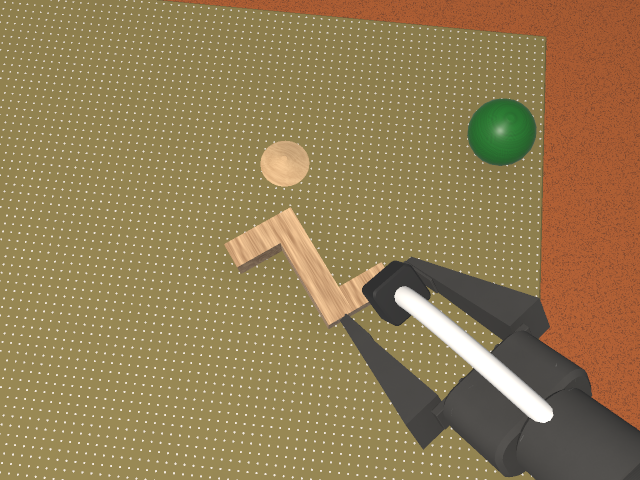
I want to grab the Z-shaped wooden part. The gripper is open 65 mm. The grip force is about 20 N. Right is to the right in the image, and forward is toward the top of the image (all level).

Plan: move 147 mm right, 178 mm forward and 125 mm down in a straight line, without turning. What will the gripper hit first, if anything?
The ball
